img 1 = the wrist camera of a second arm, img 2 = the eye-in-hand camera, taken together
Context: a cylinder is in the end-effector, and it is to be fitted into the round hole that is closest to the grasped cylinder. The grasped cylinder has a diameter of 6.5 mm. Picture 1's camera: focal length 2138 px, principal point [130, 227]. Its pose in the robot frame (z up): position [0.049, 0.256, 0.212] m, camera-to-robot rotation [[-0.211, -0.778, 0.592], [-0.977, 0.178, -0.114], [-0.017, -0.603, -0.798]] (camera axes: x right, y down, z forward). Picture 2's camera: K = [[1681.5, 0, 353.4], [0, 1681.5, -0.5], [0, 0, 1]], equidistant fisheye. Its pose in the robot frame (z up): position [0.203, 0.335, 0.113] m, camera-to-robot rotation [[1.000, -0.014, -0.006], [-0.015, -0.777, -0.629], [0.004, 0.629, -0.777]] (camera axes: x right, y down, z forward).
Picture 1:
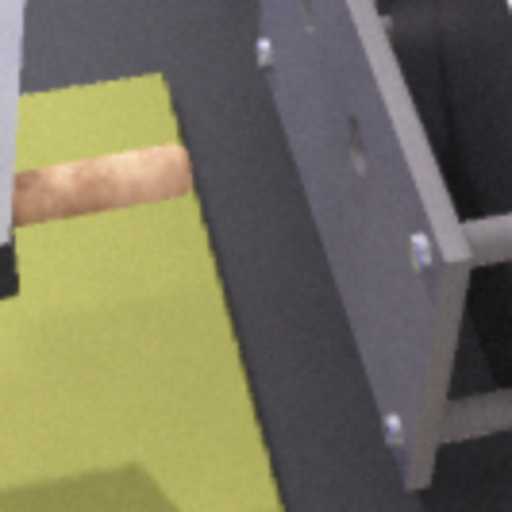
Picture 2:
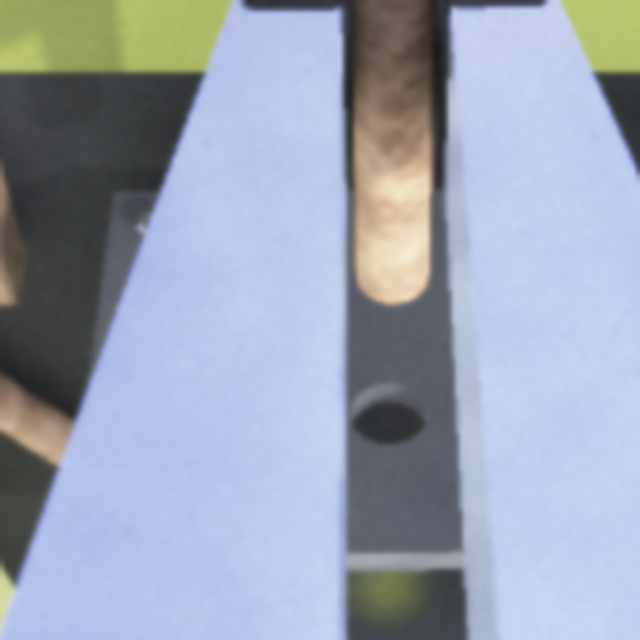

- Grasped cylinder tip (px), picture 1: [188, 168]
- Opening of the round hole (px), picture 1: [356, 144]
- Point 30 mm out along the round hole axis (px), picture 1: [115, 187]
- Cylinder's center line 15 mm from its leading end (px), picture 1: [66, 190]
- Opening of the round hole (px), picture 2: [388, 413]
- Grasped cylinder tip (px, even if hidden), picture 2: [392, 282]
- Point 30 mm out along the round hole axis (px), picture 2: [388, 208]
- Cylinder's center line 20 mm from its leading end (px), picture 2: [392, 122]
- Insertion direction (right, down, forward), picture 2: [0.01, 0.78, 0.63]
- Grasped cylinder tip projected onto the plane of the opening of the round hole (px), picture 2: [392, 419]
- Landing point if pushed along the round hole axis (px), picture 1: [355, 138]
